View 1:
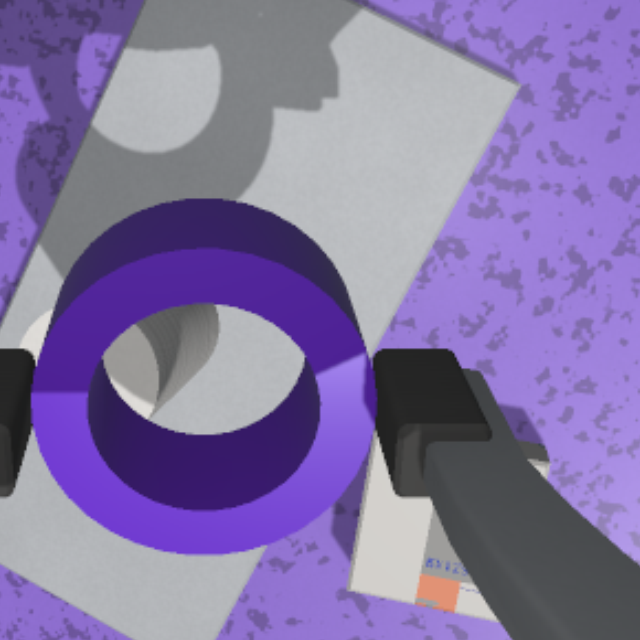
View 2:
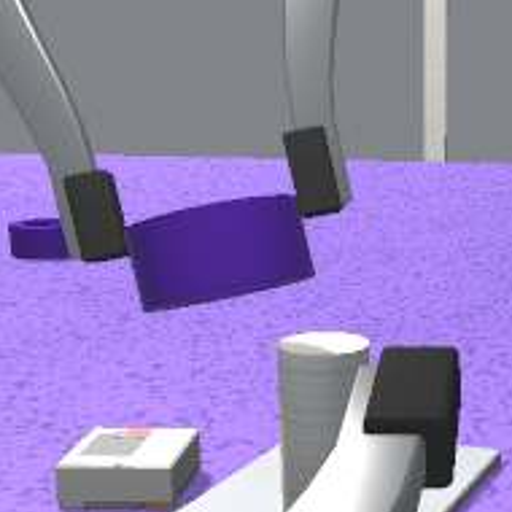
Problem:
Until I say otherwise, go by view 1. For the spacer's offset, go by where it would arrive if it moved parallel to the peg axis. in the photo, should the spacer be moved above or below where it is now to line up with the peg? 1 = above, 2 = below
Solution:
2

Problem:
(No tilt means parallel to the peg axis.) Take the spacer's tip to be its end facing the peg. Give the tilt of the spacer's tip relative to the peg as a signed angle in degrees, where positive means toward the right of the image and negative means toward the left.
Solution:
-11.7°

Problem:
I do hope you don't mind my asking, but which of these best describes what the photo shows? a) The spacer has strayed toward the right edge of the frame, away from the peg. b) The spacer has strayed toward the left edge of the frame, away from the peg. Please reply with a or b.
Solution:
a

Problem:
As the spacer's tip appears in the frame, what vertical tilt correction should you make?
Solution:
Tip tilted down

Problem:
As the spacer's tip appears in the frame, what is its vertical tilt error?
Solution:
Tip tilted up

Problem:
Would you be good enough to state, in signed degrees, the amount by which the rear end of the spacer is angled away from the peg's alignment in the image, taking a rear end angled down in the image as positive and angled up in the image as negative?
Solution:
+13.3°
